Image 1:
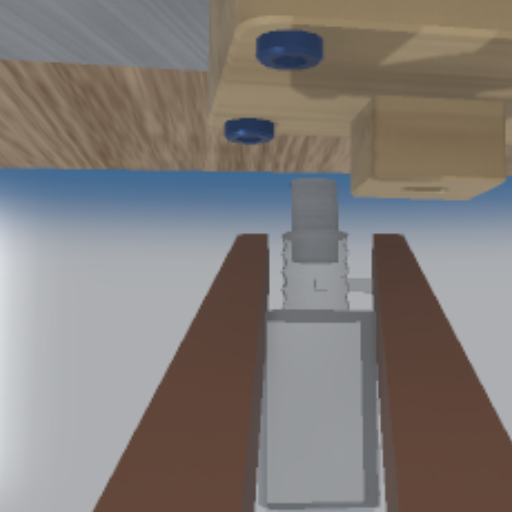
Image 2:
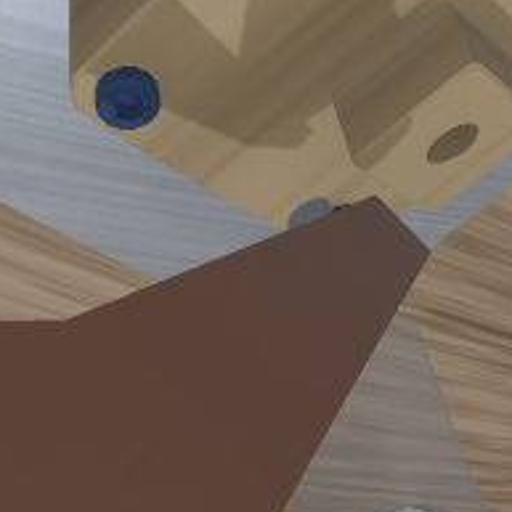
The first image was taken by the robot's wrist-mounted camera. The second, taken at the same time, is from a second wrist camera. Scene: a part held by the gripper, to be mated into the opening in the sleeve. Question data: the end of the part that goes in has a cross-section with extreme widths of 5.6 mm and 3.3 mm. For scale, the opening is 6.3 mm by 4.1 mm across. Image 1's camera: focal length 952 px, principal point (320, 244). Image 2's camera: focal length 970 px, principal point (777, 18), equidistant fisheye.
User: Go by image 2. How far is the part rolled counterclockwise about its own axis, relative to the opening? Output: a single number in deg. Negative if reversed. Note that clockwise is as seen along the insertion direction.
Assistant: -0.2
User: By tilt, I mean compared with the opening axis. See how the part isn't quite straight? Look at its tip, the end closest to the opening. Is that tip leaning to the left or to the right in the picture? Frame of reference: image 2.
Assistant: Right
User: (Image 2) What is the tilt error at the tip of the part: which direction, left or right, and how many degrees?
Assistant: Right, 2.5°
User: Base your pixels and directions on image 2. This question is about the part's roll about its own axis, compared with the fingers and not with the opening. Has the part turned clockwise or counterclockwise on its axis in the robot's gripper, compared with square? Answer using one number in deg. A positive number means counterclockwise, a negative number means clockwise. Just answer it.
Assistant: -11.2
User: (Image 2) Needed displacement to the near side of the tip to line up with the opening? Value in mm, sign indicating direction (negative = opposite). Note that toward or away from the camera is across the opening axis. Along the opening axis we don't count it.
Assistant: 2
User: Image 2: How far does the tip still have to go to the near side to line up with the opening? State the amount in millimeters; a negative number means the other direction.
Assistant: 2
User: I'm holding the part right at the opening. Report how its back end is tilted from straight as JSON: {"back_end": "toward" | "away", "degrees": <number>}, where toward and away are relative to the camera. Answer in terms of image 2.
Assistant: {"back_end": "toward", "degrees": 4.3}
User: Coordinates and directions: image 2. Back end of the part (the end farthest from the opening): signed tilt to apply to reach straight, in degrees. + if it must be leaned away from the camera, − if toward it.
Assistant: 4.3°
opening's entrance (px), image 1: (425, 189)
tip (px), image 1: (314, 181)
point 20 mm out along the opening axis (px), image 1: (427, 347)
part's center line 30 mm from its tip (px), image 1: (317, 441)
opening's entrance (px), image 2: (452, 144)
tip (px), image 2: (308, 213)
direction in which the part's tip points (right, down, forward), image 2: [-0.48, -0.58, 0.66]
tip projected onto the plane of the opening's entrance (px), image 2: (307, 209)
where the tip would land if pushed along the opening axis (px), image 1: (314, 176)
